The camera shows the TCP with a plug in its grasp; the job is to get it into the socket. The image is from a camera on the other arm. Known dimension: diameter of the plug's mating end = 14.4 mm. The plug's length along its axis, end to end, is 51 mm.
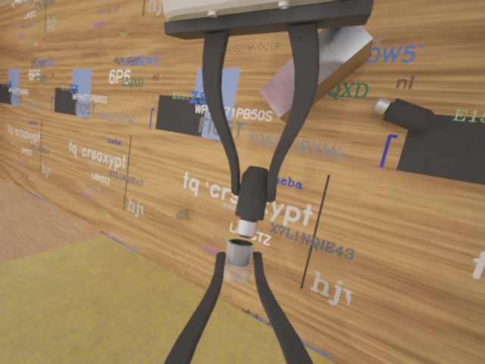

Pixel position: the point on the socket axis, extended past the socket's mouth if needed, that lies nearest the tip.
(241, 238)

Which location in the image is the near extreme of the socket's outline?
(240, 245)

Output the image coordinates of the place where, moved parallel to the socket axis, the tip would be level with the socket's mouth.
(244, 240)

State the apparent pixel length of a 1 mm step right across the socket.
1.5

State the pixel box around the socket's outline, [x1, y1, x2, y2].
[230, 239, 251, 245]

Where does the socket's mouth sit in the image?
(241, 242)

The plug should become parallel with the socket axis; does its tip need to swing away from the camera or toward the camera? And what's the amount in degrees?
0°

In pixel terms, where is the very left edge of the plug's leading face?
(238, 235)

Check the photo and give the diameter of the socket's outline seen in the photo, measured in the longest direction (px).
21 px

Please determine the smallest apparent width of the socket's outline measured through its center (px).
5 px

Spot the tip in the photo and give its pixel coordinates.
(245, 236)

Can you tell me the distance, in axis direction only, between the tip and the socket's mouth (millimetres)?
2.8 mm

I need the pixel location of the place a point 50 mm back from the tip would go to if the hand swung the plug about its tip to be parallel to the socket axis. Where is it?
(255, 168)

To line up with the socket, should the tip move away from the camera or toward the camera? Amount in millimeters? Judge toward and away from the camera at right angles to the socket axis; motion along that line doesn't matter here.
Can't tell exactly from this view: somewhere between 16.0 mm toward and 4.0 mm toward. A closer look or another angle would help.

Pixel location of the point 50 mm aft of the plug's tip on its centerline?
(258, 168)

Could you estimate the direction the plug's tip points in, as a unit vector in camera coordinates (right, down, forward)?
[-0.19, 0.98, -0.04]
